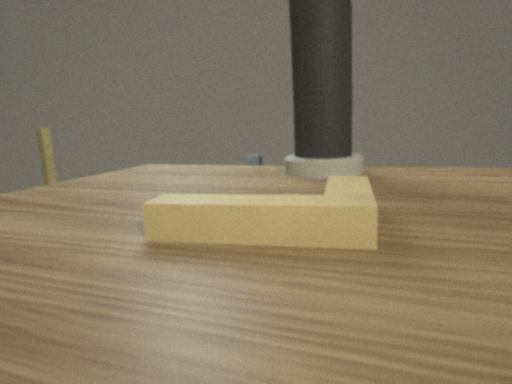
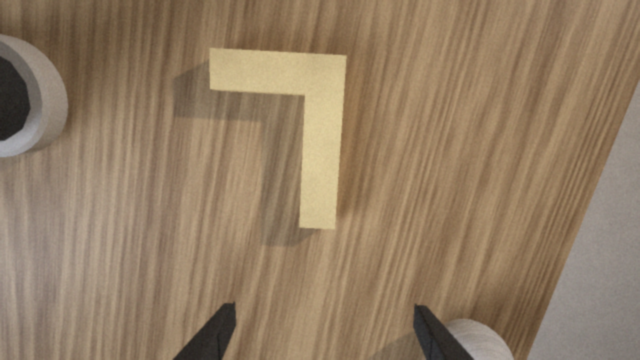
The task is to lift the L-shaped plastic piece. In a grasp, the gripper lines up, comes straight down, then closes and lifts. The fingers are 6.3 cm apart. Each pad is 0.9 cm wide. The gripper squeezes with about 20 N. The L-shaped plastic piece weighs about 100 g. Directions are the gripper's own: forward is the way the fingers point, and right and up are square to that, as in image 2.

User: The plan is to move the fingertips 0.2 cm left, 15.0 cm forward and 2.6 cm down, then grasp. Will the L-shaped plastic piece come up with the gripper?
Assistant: No.

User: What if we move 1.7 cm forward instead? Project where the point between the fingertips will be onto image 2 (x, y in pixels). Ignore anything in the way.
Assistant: [324, 288]

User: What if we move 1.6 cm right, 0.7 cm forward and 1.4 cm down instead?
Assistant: [365, 335]

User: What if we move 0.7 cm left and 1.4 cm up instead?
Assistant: [303, 277]

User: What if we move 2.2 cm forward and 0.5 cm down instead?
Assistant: [324, 293]

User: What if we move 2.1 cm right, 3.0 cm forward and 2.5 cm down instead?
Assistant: [369, 323]

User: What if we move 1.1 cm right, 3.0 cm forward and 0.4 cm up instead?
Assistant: [350, 264]

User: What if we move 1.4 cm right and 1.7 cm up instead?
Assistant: [365, 270]

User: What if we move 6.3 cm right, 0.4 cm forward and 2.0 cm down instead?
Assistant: [492, 357]
